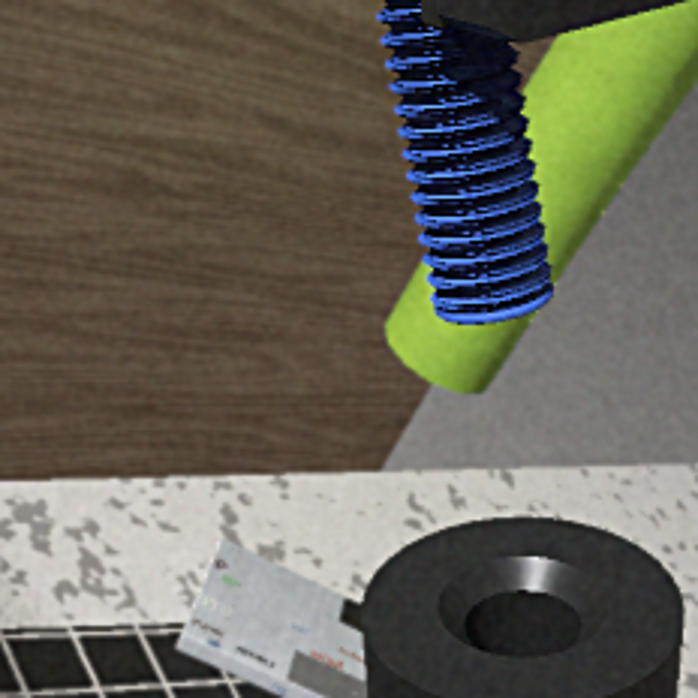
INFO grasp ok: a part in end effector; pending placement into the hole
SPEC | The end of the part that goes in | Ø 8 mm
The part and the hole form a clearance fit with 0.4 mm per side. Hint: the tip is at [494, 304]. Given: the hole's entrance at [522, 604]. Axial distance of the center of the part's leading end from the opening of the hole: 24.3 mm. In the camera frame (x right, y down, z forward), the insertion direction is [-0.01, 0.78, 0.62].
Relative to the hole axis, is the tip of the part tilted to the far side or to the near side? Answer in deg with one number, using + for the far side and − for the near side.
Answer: -7
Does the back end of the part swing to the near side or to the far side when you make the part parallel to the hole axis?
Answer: Near side
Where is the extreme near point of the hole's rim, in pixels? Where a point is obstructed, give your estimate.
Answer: [523, 641]
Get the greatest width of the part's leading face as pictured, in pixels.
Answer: 120
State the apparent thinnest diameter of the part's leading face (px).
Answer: 38
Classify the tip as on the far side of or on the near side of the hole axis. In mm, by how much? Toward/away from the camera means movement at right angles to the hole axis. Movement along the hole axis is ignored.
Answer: 0.8 mm to the near side
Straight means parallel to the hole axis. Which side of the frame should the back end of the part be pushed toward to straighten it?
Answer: Right
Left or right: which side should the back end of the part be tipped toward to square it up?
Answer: Right
